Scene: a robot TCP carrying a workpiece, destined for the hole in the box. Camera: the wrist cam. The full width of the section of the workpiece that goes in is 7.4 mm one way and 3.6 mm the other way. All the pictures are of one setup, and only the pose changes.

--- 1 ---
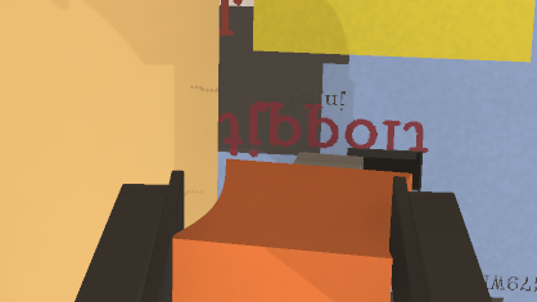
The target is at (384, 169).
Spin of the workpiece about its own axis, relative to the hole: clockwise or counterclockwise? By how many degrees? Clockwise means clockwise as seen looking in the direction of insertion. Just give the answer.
0 degrees
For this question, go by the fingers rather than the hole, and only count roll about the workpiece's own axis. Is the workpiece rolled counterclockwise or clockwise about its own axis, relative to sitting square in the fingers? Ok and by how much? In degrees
0 degrees
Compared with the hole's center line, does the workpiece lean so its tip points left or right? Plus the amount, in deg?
Right, 6 degrees
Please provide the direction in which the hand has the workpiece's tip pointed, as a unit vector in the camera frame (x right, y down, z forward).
[0.17, -0.24, 0.96]

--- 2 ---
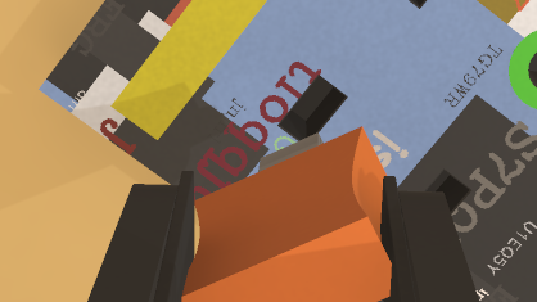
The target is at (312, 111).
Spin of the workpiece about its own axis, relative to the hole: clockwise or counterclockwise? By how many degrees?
Clockwise, 26 degrees
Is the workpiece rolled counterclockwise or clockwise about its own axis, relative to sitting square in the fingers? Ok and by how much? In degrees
Counterclockwise, 28 degrees
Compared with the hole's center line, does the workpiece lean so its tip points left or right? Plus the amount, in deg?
Right, 2 degrees
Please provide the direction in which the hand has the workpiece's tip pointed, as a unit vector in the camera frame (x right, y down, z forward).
[0.04, -0.30, 0.95]

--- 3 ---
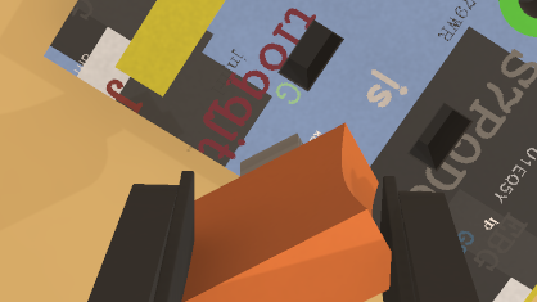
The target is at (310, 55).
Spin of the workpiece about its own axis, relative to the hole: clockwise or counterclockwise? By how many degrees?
Clockwise, 29 degrees
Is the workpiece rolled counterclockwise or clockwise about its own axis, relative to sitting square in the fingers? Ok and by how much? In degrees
Counterclockwise, 30 degrees
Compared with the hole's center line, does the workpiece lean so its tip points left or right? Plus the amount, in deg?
Left, 3 degrees
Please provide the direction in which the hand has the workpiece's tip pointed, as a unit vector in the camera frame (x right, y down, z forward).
[-0.04, -0.29, 0.96]

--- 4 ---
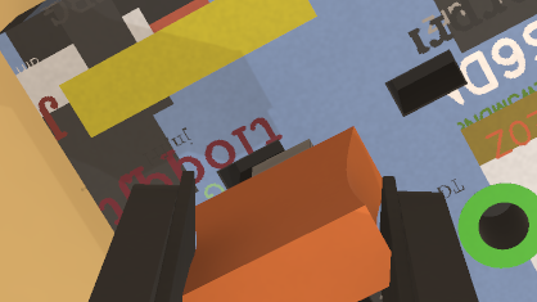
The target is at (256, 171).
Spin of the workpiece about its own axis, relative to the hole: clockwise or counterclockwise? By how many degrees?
Clockwise, 1 degree
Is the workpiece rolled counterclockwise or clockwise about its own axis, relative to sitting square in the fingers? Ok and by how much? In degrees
Counterclockwise, 30 degrees
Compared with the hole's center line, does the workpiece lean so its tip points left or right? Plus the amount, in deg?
0 degrees
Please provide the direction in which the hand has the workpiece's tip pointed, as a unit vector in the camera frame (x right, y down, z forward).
[0.01, -0.25, 0.97]

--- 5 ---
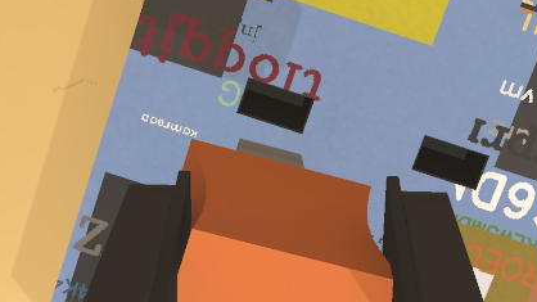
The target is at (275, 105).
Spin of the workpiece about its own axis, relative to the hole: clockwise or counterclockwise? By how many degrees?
Counterclockwise, 1 degree
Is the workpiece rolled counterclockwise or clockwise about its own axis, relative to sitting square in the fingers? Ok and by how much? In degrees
Clockwise, 16 degrees
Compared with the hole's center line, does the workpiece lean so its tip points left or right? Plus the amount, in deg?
Left, 5 degrees
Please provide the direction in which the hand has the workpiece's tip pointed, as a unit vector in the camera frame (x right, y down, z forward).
[-0.08, -0.28, 0.96]

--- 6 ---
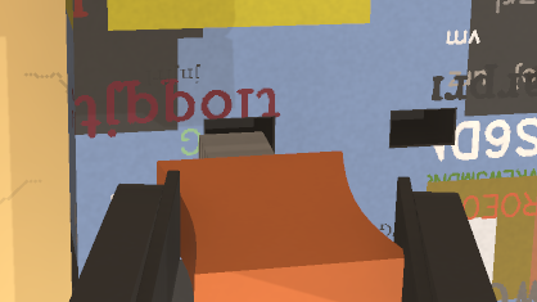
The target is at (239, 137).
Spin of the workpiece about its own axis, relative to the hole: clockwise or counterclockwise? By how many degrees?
0 degrees
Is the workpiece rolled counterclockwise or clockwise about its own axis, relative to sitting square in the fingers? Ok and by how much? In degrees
Clockwise, 2 degrees
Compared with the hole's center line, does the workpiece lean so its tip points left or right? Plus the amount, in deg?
0 degrees
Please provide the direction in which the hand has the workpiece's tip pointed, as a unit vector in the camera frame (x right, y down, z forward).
[-0.24, -0.36, 0.90]

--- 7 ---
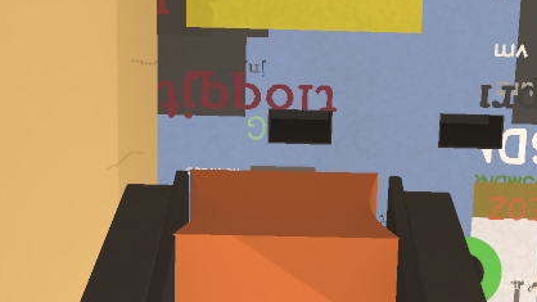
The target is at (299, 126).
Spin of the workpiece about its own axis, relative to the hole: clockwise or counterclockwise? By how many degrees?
0 degrees
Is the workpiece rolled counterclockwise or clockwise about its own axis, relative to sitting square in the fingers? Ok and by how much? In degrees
0 degrees
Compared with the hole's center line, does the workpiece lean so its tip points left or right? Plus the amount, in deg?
Left, 1 degree
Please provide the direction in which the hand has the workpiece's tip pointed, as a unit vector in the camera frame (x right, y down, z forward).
[-0.01, -0.17, 0.99]

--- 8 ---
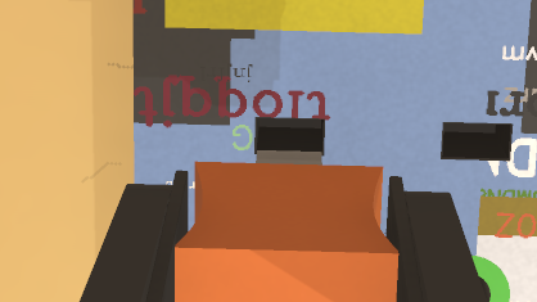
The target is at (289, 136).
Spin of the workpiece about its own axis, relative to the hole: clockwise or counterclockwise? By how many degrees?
0 degrees
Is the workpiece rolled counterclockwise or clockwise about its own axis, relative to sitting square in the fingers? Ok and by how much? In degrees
0 degrees
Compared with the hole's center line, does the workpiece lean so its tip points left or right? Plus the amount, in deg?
0 degrees
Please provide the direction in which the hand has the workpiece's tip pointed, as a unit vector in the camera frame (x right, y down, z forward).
[0.01, -0.25, 0.97]
